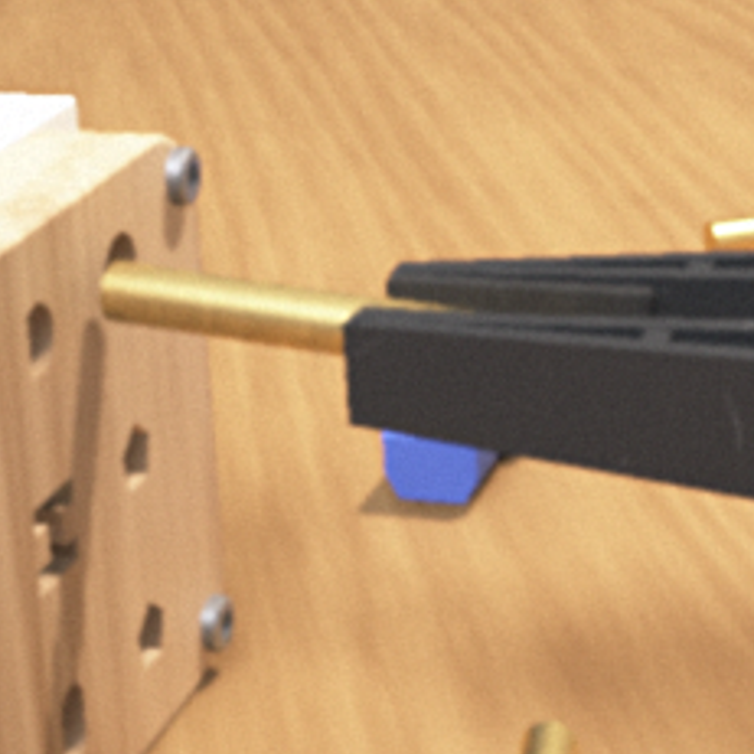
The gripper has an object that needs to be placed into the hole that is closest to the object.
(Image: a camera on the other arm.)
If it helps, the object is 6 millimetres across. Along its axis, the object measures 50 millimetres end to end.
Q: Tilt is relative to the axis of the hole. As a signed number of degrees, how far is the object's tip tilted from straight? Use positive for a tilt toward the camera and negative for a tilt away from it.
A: -4°
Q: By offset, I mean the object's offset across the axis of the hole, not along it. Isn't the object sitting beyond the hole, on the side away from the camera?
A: No
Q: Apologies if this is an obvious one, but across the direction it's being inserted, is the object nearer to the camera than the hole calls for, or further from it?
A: nearer
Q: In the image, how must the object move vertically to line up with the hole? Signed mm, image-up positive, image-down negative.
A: +1.9 mm
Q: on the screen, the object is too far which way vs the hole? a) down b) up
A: a
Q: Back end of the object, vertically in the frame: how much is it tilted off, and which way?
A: 4°, down
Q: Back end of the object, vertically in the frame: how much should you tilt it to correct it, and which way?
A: 4°, up
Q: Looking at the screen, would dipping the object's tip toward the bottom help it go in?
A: Yes
